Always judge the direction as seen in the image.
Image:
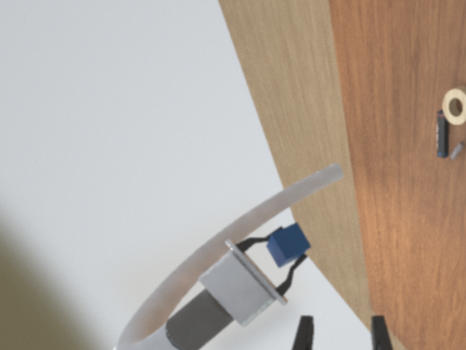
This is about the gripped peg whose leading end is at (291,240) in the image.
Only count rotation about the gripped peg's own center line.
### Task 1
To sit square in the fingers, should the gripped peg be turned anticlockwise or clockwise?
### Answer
Anticlockwise
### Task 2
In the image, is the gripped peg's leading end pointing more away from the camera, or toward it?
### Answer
Toward
